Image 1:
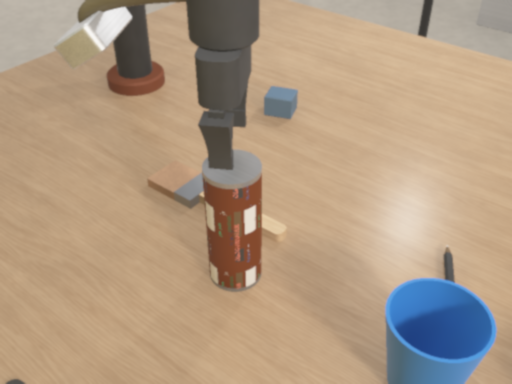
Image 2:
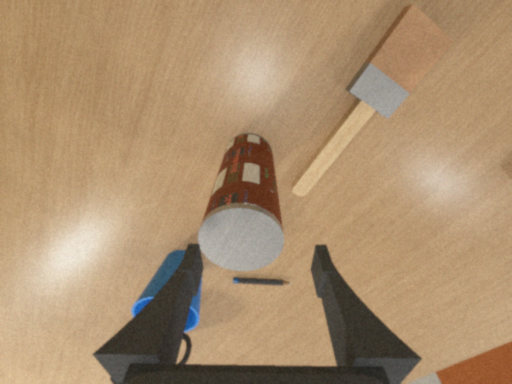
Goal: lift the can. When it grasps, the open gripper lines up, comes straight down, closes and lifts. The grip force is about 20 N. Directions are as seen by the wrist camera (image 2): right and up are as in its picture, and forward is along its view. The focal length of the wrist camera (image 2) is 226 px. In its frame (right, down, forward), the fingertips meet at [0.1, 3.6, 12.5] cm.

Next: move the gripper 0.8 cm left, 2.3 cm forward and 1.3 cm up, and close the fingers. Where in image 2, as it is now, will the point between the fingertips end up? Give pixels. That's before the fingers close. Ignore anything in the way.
[244, 226]

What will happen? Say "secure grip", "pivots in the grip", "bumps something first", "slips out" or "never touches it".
secure grip

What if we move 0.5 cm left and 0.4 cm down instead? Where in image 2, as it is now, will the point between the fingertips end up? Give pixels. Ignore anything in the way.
[248, 264]

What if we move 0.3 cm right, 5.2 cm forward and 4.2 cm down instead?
[260, 291]

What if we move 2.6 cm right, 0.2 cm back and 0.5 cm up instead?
[305, 249]

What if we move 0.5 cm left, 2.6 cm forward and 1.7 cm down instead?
[249, 270]
